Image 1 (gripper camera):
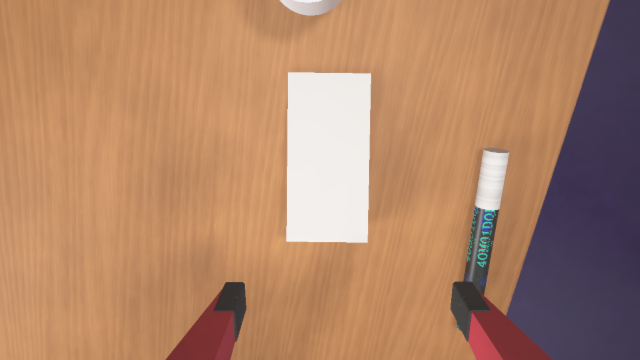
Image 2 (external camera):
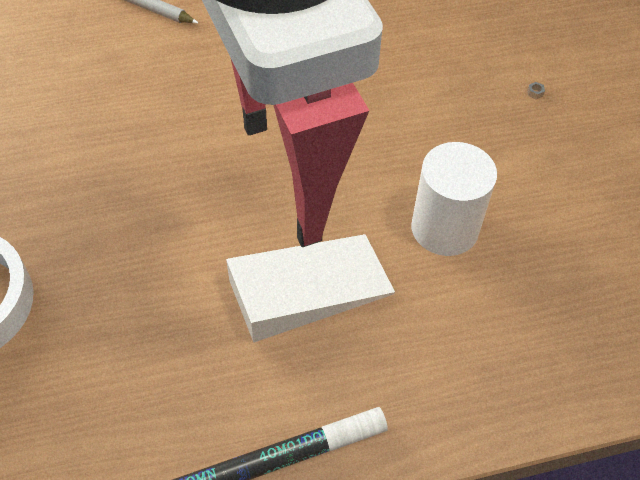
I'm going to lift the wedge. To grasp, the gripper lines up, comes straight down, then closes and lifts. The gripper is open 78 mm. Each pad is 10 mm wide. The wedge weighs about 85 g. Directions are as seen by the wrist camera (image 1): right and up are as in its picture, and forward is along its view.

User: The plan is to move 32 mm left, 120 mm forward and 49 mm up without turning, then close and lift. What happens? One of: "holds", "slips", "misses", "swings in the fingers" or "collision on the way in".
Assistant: collision on the way in

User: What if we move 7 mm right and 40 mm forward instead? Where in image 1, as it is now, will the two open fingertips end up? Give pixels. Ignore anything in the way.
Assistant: (275, 272) and (438, 272)

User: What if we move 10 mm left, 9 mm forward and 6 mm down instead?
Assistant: (224, 303) and (418, 303)

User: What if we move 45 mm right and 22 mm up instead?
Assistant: (364, 238) and (569, 237)

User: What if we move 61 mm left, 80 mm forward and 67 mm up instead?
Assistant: (165, 139) and (300, 139)
